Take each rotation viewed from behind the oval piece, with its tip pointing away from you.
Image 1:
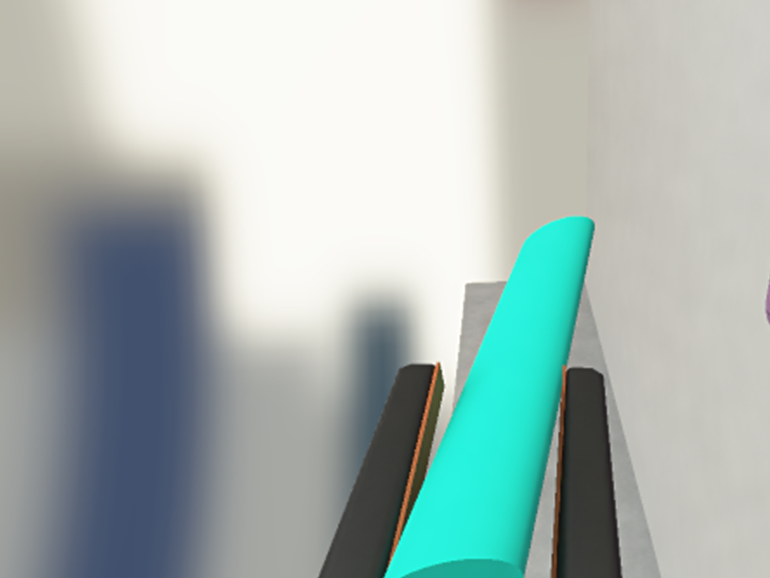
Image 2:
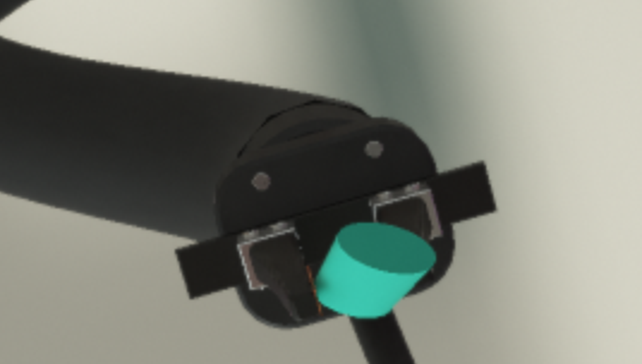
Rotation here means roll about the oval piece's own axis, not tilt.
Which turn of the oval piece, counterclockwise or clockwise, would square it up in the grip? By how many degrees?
Clockwise, 30 degrees

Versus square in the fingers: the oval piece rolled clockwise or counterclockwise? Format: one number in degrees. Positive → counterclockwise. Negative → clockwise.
30
